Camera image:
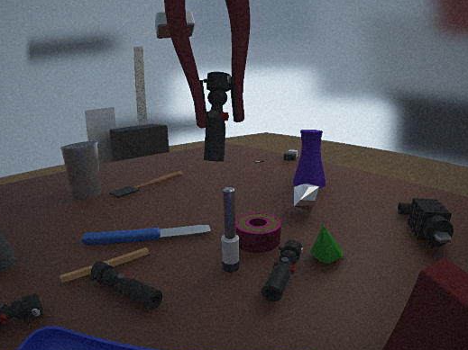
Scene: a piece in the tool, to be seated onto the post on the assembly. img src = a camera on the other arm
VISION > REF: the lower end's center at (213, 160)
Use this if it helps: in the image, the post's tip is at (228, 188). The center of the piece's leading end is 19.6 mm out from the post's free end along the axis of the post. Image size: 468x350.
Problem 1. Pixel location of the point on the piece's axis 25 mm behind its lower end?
(215, 125)
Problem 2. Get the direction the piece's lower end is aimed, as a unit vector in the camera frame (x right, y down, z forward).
[-0.06, 0.99, 0.11]
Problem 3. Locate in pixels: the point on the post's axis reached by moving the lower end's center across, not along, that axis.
(227, 161)
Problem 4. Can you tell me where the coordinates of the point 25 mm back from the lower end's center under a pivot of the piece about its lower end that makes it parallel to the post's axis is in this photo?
(212, 126)
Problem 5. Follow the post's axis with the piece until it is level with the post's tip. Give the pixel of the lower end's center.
(215, 186)
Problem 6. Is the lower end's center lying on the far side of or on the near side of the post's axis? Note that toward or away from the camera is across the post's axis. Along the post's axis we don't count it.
far side
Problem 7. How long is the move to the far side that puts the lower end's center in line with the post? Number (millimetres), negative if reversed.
-6.1
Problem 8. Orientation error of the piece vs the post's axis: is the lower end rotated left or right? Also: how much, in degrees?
6° left
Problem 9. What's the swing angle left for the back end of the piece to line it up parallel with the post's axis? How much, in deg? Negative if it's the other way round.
6
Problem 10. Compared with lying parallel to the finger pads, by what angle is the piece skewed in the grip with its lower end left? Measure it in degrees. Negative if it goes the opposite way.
13
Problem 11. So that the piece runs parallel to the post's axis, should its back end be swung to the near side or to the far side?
near side
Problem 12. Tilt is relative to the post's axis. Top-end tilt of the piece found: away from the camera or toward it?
The top end is tilted 10° away from the camera.
